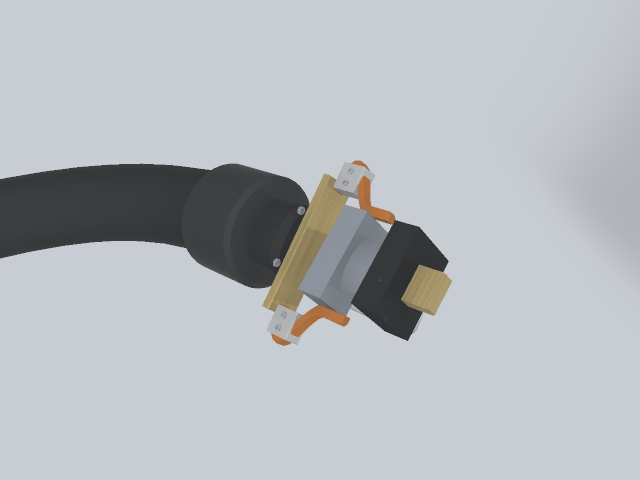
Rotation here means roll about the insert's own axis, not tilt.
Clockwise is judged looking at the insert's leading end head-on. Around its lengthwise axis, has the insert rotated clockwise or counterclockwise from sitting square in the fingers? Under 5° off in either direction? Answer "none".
Clockwise
